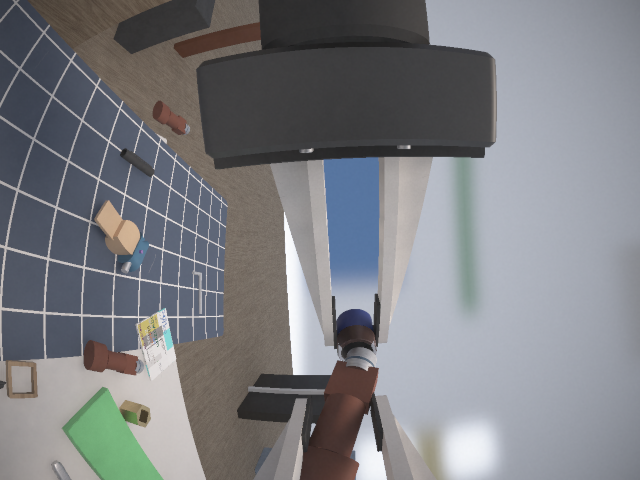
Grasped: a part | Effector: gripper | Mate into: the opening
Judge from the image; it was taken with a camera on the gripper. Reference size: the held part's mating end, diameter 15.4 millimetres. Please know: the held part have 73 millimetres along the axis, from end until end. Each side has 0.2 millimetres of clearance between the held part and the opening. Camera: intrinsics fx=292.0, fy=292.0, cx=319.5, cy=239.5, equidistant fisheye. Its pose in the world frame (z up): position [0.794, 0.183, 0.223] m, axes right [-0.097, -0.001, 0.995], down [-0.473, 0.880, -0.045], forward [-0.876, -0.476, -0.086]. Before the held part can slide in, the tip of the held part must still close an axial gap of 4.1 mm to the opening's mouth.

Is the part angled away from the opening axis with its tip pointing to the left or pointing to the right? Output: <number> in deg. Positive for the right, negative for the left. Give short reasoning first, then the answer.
Tip at (362, 356)
50 mm back along its center line: (331, 444)
If it were straight, that would be at (371, 446)
The difference has a component of 39.8 px to the left
At about 2.53 px/mm, that's 39.8 / 2.53 = 15.7 mm
Its back end leans asin(15.7 / 50) = 18° that way, so its tip points to the right
Answer: 18
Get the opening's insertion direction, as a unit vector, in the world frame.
[-0.58, -0.82, -0.03]
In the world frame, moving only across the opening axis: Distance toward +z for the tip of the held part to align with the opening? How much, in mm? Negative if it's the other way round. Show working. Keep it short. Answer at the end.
Move to the right ≈ -2.5 mm, along [0.04, -0.07, 1.00]
Move further from the camera ≈ 1.0 mm, along [-0.82, 0.57, 0.07]
z: -2.5 × 1.0 + 1.0 × 0.07 = -2.4 mm
Answer: -2.4
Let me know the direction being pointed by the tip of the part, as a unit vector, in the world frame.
[-0.54, -0.79, 0.29]
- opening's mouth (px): (357, 352)
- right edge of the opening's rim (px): (372, 350)
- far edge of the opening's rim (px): (358, 362)
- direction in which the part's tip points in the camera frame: [0.34, -0.45, 0.83]
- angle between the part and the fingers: 31°
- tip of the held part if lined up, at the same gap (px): (357, 358)
